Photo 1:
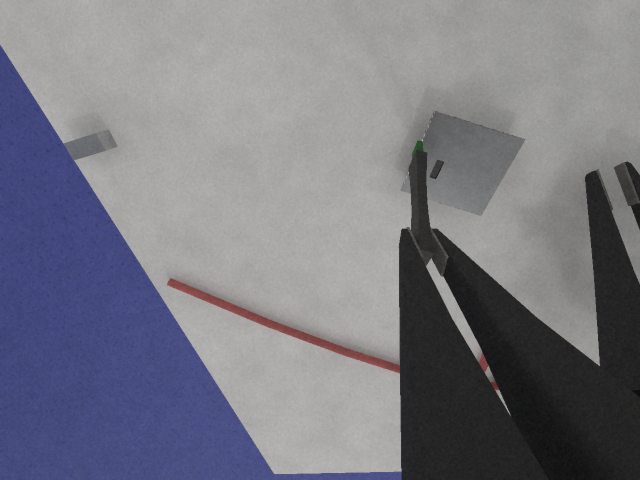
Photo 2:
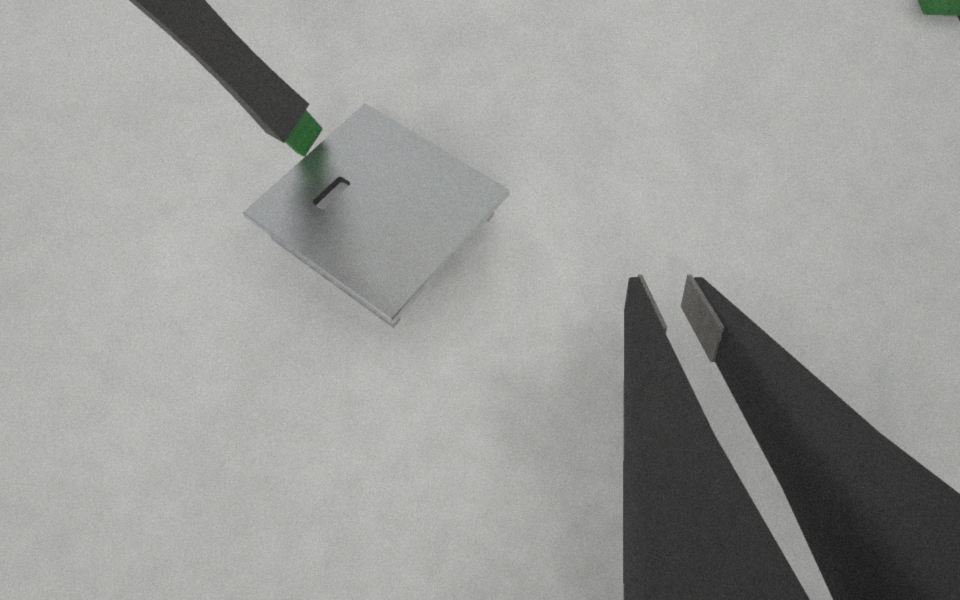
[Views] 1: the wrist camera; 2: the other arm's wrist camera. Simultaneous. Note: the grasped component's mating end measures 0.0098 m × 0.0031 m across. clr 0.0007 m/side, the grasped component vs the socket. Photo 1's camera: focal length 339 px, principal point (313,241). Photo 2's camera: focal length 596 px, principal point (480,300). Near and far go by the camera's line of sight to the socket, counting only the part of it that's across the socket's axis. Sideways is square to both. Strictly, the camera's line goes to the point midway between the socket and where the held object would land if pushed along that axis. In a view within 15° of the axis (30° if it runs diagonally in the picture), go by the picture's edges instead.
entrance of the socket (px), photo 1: (436,169)
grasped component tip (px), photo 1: (417,147)
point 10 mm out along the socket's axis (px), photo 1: (439,174)
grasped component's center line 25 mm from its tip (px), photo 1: (418,173)
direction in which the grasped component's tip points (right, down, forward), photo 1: [0.19, -0.72, 0.67]
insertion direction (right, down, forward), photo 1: [0.16, -0.47, 0.87]
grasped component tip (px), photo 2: (309,140)
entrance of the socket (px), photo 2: (331,192)
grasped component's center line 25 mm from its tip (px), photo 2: (263,94)
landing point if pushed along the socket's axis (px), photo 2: (311,144)
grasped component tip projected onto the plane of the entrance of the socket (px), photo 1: (416,147)
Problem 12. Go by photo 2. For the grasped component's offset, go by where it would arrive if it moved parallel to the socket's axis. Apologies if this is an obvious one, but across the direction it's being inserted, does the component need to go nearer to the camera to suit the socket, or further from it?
nearer
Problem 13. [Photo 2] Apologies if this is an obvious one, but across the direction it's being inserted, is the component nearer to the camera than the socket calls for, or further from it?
further
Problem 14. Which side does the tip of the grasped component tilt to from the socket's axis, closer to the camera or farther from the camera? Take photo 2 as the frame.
farther
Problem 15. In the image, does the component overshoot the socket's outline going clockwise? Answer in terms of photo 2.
No.
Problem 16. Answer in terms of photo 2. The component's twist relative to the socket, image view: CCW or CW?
CCW
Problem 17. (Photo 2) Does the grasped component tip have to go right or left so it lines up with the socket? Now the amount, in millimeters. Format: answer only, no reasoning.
0.4 mm right
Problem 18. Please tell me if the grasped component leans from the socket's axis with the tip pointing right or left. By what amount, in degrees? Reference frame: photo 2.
14.2° right
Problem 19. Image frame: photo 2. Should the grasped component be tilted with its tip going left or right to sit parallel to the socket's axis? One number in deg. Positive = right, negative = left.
-14.2
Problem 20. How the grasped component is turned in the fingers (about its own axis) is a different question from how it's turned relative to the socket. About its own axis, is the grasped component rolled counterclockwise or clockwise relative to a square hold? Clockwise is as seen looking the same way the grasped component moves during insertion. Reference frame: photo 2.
clockwise
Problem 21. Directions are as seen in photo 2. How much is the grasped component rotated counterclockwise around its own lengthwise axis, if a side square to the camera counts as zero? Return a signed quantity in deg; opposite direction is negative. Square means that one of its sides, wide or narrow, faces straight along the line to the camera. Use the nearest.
13.9
